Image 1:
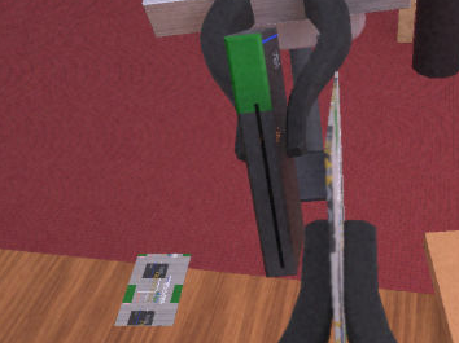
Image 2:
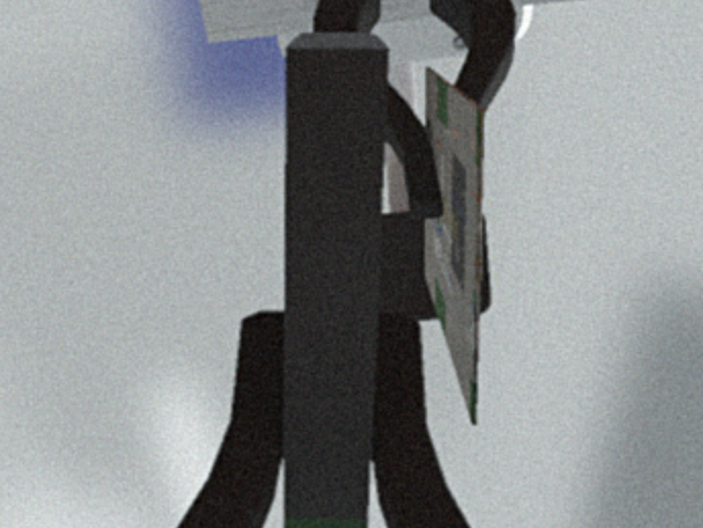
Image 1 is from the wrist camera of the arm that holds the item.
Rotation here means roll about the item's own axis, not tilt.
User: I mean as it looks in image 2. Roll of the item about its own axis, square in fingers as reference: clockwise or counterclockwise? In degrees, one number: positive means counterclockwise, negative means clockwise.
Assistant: -3
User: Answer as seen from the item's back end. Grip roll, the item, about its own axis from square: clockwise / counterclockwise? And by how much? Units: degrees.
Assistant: counterclockwise, 3°
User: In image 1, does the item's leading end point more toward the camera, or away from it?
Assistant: away
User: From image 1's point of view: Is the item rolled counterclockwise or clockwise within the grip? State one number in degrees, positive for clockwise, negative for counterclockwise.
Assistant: -3
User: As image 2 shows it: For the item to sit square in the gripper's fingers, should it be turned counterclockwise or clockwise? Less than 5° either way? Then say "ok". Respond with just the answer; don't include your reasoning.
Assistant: ok
